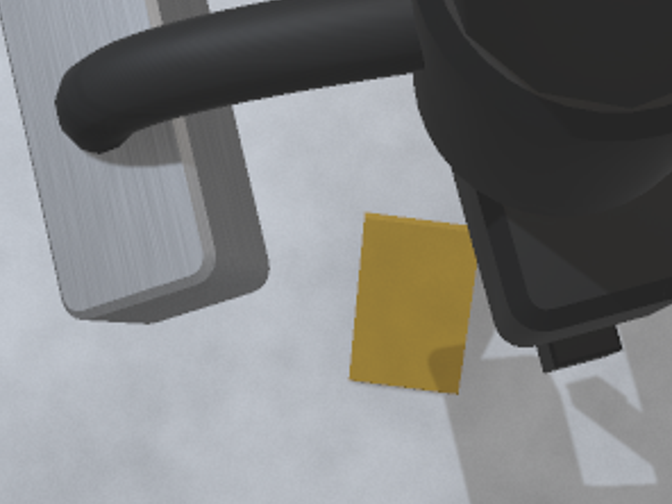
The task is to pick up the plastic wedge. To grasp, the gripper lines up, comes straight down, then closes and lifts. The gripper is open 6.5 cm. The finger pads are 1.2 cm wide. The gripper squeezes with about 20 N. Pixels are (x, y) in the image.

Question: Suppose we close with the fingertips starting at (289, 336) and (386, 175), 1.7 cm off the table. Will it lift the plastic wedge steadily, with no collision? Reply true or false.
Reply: false
